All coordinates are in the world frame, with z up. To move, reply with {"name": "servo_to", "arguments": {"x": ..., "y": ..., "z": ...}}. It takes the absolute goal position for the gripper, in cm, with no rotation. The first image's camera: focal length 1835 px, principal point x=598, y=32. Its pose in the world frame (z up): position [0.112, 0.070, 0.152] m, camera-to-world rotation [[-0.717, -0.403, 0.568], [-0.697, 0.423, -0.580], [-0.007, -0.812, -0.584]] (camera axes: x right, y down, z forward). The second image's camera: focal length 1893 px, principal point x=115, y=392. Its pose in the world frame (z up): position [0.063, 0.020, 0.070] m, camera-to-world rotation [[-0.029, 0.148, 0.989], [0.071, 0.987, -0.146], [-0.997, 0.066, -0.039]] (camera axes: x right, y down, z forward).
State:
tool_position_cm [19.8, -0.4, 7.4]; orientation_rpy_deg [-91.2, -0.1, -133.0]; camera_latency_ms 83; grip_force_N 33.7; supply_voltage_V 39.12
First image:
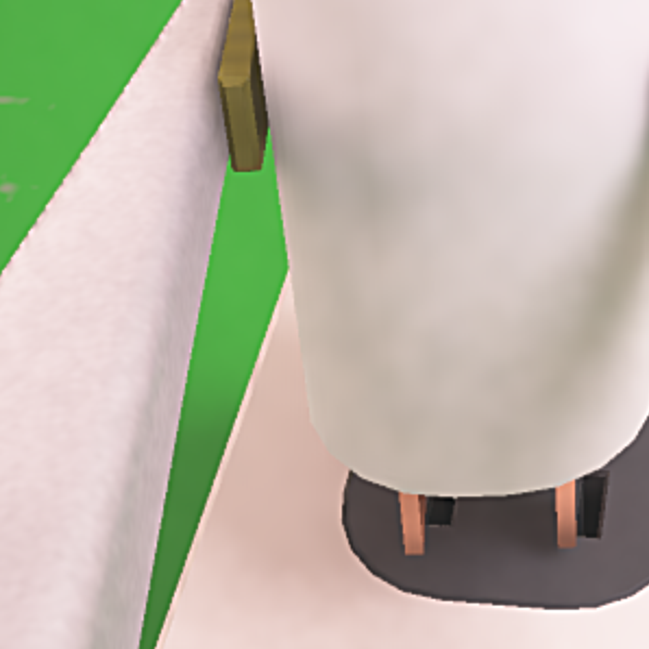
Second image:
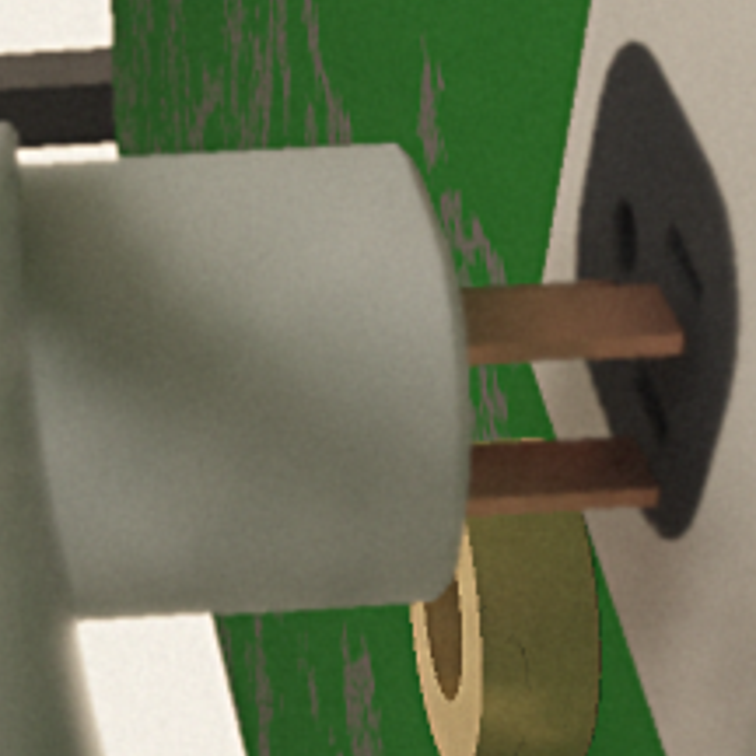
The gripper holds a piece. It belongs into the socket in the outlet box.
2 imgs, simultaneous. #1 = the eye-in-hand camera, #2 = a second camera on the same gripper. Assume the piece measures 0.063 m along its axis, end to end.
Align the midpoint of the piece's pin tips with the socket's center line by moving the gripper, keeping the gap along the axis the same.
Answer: {"name": "servo_to", "arguments": {"x": 19.9, "y": -0.9, "z": 7.4}}

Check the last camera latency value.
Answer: 83 ms
